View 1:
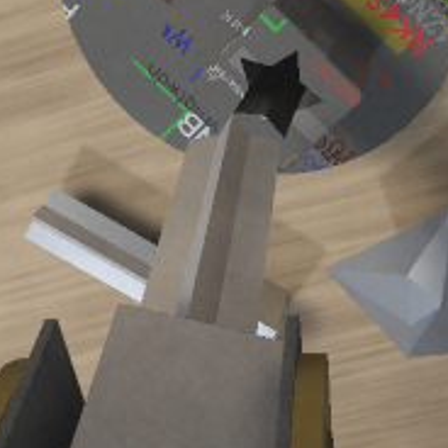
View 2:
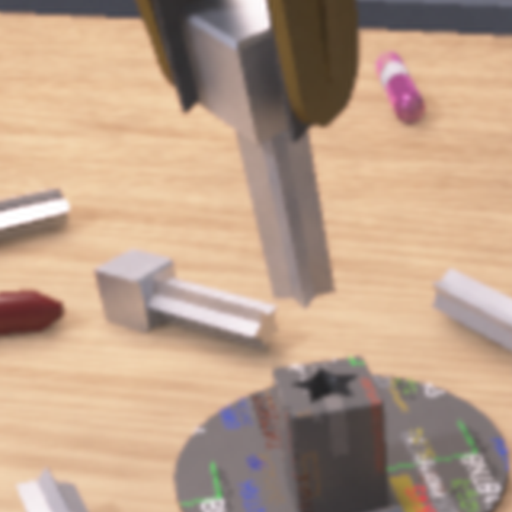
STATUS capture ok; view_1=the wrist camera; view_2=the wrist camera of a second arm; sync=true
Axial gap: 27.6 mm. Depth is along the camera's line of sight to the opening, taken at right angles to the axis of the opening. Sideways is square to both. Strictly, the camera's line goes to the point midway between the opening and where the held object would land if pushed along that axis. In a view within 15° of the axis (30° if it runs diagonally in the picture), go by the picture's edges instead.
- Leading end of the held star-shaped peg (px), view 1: (236, 152)
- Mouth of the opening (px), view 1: (275, 92)
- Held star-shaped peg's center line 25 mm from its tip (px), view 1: (215, 251)
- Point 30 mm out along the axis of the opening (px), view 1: (246, 144)
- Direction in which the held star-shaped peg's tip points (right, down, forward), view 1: [-0.01, -0.58, 0.82]
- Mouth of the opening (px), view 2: (326, 384)
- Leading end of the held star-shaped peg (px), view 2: (304, 288)
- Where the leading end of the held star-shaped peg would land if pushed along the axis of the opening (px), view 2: (314, 386)
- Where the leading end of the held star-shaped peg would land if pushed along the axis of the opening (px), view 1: (264, 104)
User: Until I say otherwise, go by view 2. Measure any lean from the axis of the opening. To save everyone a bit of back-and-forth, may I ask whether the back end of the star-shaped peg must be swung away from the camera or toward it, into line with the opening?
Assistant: Away
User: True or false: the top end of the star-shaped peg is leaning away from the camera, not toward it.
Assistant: False
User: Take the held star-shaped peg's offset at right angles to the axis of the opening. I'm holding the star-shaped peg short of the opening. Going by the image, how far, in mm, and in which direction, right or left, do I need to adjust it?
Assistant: 3.3 mm, right
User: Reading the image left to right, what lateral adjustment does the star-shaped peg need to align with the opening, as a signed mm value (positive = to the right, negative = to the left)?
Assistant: +3.3 mm
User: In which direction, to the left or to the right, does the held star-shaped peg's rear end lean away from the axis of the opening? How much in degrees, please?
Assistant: 4° left
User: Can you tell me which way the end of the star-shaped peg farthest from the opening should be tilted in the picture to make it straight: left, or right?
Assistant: Right
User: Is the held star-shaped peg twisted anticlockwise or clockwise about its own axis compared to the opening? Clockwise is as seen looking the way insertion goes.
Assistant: Anticlockwise
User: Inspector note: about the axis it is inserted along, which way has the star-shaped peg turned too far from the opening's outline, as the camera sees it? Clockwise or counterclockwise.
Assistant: counterclockwise
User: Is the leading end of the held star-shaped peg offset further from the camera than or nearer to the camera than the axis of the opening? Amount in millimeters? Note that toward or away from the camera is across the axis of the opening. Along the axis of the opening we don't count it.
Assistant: 0.6 mm nearer
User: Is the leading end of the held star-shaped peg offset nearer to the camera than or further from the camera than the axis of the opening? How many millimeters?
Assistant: 0.6 mm nearer
